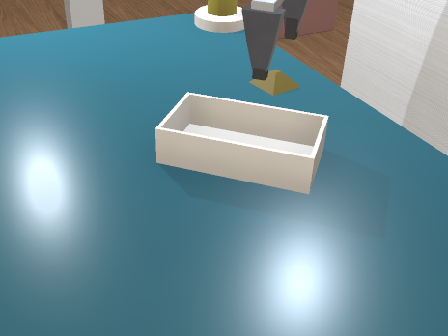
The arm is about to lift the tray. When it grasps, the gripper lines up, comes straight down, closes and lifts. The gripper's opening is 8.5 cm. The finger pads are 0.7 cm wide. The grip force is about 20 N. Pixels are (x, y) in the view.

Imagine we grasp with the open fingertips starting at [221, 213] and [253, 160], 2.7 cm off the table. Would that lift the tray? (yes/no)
no
